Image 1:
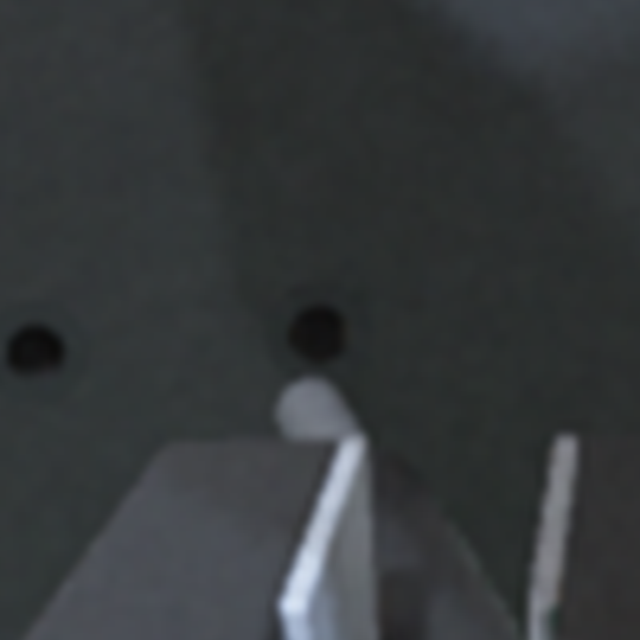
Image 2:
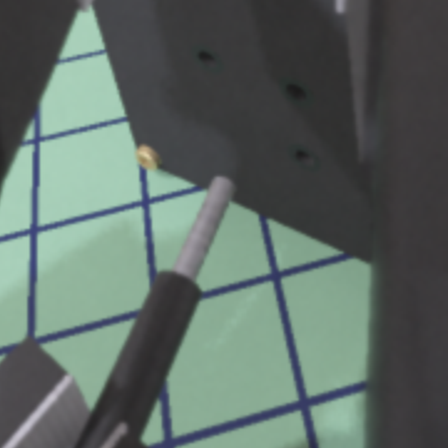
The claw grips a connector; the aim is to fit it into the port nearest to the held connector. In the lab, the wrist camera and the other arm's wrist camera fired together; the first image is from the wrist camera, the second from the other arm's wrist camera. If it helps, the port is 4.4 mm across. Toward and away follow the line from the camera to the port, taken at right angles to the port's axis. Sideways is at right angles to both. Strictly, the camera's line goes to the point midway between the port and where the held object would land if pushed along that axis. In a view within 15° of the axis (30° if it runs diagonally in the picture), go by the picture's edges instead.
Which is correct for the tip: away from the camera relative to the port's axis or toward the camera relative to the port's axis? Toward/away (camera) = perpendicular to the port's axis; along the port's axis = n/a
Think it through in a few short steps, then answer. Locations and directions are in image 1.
Image 1: tip at [308, 408], port at [319, 334]
Image 2: tip at [225, 181], port at [296, 92]
Let g be the gap along the axis, d the offset away from image 1's camera, and s the offset to the right in image 1
s ≈ -0.7 mm
In image 1 it looks 4.5 mm out along the axis: 0.3 g + 0.95 d + 0.01 s = 4.5
In image 2 it looks 18.3 mm out along the axis: 0.84 g + 0.5 d - 0.21 s = 18.3
Solving: g = 23.1 mm, d = -2.6 mm
Answer: Toward

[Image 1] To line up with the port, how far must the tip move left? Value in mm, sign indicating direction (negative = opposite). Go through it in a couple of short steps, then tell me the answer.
Tip at [308, 408], port at [319, 334]
Gap along the axis ≈ 23.1 mm
Pushed straight in, it lands at [308, 298]
Its miss has a component of 10.6 px left
Scale that way ≈ 14.39 px/mm
Offset = 10.6 / 14.39 = 0.7 mm
Answer: -0.7
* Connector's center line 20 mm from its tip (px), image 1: [372, 527]
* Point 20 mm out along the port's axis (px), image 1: [321, 431]
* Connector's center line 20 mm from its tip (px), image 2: [173, 297]
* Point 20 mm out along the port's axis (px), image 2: [240, 177]
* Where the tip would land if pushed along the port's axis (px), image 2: [292, 81]
